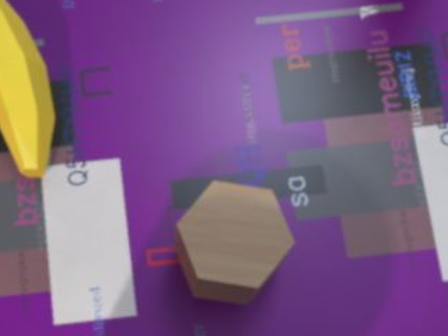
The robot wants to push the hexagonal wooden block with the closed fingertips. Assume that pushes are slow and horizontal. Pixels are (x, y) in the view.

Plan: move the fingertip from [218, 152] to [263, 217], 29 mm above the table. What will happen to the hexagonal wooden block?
It slides, and turns clockwise by about 25° (seen from above).
